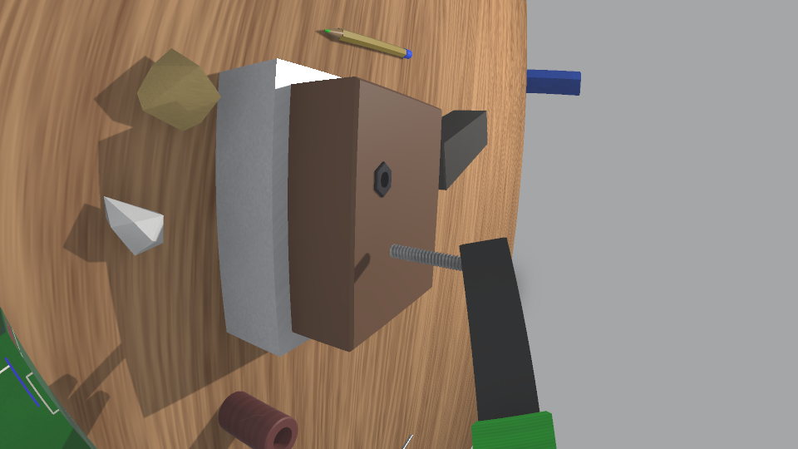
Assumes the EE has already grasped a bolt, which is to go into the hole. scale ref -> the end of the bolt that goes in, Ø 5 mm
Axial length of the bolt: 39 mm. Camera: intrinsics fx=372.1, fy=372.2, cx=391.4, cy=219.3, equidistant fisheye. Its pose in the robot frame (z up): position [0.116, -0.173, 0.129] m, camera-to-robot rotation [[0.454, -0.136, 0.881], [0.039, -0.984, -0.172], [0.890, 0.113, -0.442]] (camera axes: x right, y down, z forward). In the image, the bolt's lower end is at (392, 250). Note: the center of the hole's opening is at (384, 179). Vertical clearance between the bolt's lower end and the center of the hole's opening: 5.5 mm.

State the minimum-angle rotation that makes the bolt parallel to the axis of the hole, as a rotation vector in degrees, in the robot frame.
[-2, 0, 0]

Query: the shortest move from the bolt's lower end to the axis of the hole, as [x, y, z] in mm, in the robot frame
[2.8, 24.2, 0.0]

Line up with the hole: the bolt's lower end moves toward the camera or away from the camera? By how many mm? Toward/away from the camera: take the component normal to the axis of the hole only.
toward, 2 mm

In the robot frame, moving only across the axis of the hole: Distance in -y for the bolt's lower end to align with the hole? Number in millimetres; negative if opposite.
-24

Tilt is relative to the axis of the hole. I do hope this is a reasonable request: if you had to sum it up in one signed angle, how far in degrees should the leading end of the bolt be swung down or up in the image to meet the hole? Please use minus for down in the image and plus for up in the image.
-2°

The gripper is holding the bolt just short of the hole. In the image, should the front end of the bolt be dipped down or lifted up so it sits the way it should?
down

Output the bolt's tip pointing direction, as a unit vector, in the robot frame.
[0.00, 0.03, -1.00]

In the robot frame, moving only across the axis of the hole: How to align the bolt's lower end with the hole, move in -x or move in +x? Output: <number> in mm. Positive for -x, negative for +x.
-3
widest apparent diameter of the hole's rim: 17 px
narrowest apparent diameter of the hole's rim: 8 px
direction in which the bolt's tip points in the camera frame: [-0.89, -0.14, 0.43]
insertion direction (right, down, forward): [-0.89, -0.11, 0.44]
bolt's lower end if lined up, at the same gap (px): (399, 180)
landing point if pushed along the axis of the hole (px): (378, 248)
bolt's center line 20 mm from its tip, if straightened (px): (446, 259)
